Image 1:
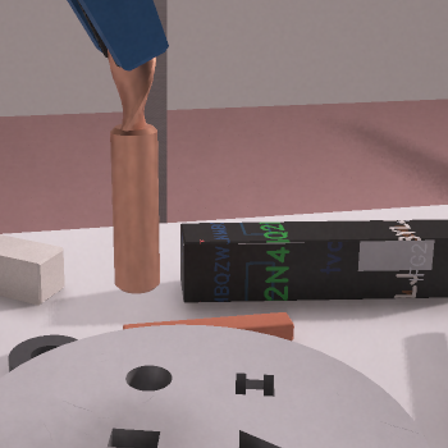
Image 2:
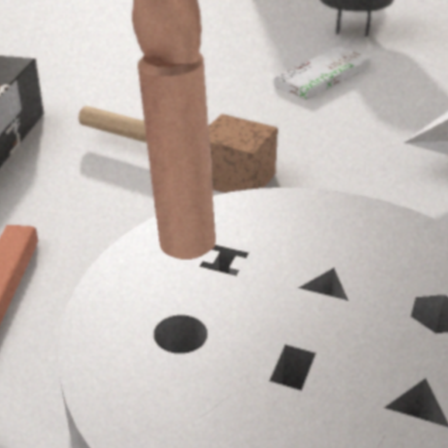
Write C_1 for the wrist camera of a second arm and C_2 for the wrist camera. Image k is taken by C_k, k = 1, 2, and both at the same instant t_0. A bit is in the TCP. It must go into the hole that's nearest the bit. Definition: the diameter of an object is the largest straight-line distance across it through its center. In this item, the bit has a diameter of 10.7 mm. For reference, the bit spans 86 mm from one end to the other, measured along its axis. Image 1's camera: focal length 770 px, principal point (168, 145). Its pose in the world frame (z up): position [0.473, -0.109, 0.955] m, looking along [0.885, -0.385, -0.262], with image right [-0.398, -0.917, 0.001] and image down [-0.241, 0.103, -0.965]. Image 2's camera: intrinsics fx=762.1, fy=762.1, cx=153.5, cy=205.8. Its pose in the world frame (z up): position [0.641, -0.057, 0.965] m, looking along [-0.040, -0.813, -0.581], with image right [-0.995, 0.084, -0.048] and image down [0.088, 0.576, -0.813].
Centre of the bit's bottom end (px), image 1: (137, 286)
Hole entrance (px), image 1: (148, 377)
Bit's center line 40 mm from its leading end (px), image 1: (133, 120)
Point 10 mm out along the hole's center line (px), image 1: (148, 341)
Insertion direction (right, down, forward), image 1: [0.00, 0.97, 0.26]
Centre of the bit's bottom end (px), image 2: (187, 245)
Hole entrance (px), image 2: (180, 333)
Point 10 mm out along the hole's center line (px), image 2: (179, 298)
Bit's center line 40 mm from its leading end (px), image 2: (169, 46)
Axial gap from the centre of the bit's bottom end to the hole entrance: 26.3 mm
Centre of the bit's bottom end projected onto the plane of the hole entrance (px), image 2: (190, 344)
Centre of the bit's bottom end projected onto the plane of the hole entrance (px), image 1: (138, 384)
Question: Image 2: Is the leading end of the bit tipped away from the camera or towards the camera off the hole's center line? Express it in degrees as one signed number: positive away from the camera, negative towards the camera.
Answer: 0
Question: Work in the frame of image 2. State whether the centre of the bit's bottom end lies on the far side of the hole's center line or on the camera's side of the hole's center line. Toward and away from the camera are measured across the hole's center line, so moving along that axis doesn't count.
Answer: Camera's side
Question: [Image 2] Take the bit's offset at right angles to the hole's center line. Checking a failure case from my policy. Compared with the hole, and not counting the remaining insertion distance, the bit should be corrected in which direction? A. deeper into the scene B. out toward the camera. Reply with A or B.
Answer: A
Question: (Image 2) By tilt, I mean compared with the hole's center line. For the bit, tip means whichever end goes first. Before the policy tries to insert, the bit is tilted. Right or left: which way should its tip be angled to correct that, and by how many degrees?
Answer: Left, 3 degrees
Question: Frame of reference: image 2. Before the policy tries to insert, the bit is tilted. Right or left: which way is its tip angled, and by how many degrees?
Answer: Right, 3 degrees
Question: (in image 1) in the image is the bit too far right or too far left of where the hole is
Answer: too far left
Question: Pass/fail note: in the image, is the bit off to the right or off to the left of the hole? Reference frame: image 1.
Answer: Off to the left
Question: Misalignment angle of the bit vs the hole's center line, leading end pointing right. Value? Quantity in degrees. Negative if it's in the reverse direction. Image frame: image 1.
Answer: 1
